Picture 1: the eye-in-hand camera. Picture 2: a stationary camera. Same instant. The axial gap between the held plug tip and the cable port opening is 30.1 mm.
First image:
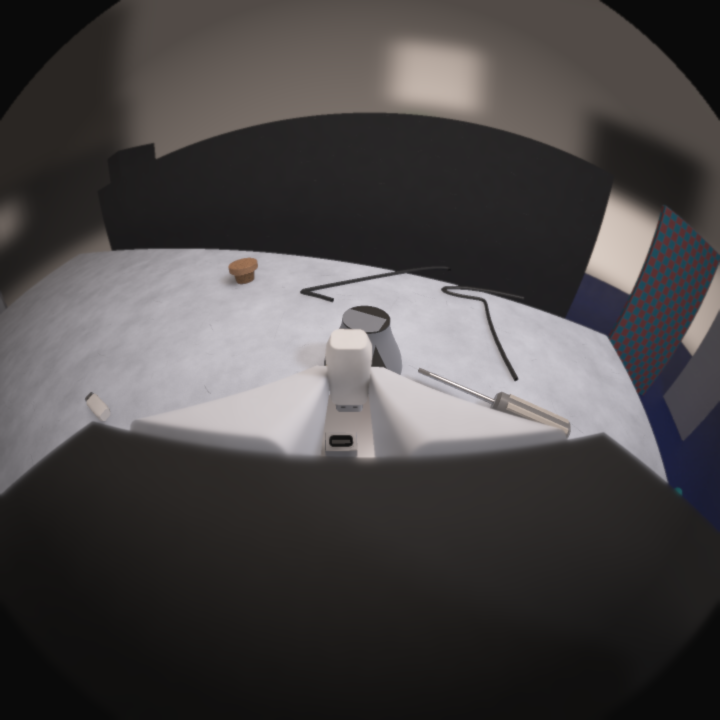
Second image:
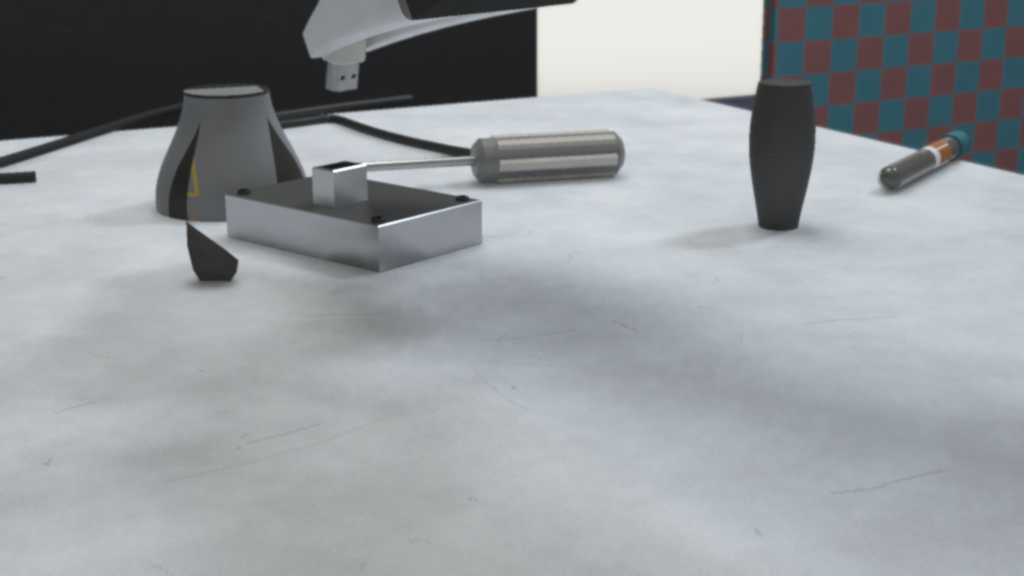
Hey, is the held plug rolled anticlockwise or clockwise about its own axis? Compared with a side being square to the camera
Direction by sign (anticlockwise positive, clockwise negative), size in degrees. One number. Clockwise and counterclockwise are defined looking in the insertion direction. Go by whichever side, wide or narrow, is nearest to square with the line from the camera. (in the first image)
-2
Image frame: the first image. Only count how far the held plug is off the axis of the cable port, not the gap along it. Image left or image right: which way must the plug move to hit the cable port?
Image left
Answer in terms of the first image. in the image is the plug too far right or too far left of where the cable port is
too far right
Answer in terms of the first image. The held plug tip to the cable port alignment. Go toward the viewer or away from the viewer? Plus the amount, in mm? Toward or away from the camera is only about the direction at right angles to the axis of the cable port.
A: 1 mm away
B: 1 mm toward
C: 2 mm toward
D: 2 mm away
C
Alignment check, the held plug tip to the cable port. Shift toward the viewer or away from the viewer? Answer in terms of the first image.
Toward
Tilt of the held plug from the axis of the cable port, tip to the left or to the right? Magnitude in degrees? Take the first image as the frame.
1° right
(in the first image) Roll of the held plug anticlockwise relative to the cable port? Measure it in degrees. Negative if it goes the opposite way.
-3
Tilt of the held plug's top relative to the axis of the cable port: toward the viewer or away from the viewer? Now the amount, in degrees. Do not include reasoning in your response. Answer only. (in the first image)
11° toward
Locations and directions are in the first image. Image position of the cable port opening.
x=341, y=440
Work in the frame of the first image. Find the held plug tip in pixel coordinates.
x=349, y=405
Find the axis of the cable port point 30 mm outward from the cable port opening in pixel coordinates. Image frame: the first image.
x=340, y=408
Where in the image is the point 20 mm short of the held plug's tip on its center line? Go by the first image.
x=349, y=383
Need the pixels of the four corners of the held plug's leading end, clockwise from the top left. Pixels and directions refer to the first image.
x=336, y=398, x=362, y=399, x=362, y=412, x=335, y=412
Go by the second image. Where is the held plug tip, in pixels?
x=341, y=87
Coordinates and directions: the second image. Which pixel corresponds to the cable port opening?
x=339, y=165
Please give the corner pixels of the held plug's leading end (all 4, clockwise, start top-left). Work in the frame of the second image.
x=322, y=87, x=347, y=83, x=359, y=88, x=334, y=92
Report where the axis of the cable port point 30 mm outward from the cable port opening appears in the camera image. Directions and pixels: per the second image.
x=336, y=89
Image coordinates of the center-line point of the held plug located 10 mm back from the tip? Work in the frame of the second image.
x=343, y=63
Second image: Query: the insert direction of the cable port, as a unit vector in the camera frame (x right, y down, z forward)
[0.01, 0.96, 0.27]
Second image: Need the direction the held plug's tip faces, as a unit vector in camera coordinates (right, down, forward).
[-0.13, 0.90, 0.41]
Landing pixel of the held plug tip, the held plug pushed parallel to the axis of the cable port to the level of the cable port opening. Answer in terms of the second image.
x=344, y=163
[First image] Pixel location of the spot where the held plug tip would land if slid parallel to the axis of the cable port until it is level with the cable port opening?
x=348, y=438
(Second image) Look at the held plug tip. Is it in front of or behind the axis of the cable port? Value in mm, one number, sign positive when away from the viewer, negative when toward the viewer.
4
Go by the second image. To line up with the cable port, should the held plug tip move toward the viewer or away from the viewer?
Toward
